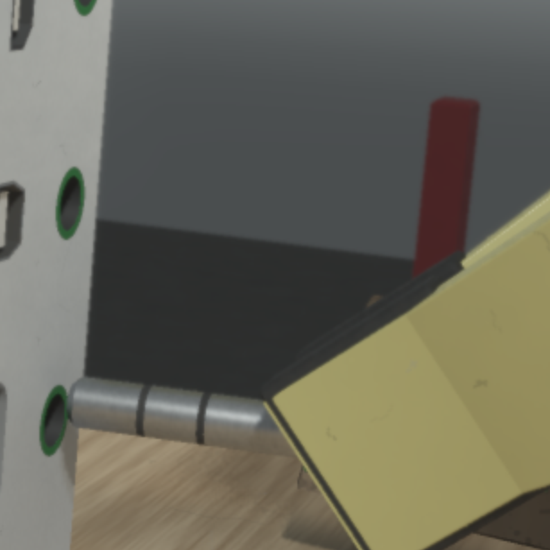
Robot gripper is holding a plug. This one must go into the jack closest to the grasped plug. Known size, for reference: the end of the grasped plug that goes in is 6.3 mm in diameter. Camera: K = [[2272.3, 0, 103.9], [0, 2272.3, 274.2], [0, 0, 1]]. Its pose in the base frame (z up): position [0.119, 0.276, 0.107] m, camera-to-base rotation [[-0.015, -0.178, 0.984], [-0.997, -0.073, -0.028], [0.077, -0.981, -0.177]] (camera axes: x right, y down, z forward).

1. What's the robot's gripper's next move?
Swing the plug's back end 7° toward the viewer, pivoting on its leading end. Shift the plug 2.7 mm toward the bottom of the picture and 2.4 mm away from the viewer. Then guide it straight in.
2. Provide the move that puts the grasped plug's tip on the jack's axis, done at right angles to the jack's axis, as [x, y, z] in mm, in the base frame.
[1.5, -0.6, -3.2]
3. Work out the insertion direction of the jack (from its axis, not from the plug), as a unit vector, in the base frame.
[0.39, 0.92, 0.00]
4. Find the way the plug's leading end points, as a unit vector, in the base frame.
[0.26, 0.97, 0.00]
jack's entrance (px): (54, 420)
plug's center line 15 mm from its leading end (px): (189, 417)
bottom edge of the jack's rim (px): (49, 447)
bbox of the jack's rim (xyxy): [43, 393, 64, 447]
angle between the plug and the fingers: 39°
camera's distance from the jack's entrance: 28.5 cm
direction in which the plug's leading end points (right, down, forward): [-0.97, -0.12, 0.23]
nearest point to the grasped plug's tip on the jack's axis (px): (74, 424)
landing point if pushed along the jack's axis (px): (50, 397)
